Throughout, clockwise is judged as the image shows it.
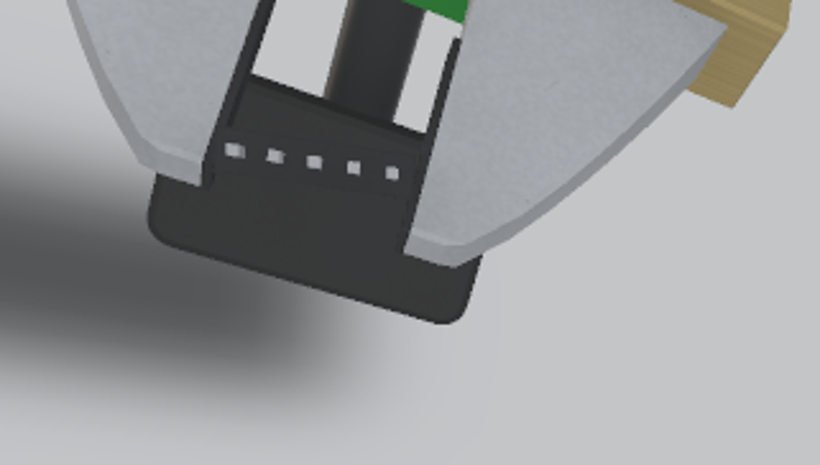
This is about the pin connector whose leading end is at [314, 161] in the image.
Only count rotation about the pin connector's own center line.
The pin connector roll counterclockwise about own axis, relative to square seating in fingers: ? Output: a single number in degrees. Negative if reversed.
12
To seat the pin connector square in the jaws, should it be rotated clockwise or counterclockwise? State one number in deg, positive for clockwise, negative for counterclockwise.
12
